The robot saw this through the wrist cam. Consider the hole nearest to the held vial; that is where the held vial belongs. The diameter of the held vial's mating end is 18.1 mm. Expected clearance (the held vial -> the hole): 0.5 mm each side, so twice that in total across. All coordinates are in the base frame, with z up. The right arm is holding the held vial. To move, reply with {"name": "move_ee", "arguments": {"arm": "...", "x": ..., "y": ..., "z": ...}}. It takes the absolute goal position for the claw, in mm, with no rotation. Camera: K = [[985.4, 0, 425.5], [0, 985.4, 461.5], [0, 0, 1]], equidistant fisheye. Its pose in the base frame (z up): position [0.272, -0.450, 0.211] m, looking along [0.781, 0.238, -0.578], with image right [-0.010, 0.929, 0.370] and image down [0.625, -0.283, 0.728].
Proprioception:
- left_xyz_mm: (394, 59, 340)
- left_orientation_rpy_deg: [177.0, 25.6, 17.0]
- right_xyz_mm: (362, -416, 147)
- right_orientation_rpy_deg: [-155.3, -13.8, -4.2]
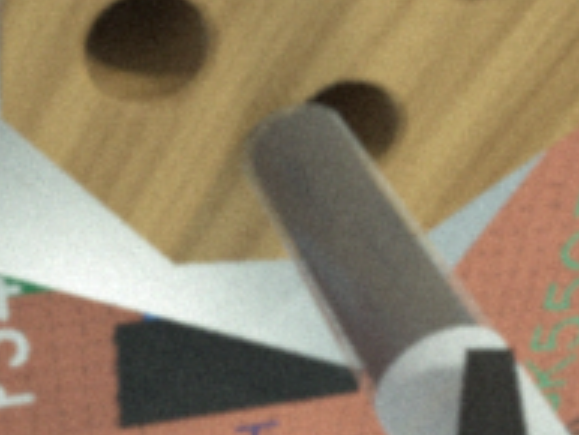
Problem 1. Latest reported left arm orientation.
[177.0, 25.6, 17.0]
